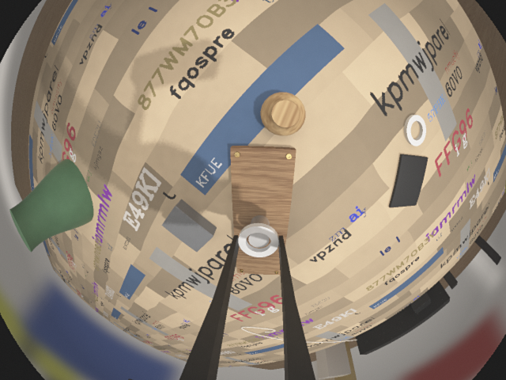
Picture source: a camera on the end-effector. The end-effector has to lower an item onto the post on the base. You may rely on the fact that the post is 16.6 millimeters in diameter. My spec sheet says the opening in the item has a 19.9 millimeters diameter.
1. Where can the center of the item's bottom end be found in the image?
(258, 239)

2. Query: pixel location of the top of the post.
(258, 240)

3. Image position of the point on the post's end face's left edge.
(248, 239)

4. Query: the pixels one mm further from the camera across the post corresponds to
0.9

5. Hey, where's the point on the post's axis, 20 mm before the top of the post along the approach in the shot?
(257, 257)

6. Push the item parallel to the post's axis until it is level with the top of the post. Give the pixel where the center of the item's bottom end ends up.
(258, 238)

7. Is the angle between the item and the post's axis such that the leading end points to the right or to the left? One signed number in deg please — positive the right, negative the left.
1
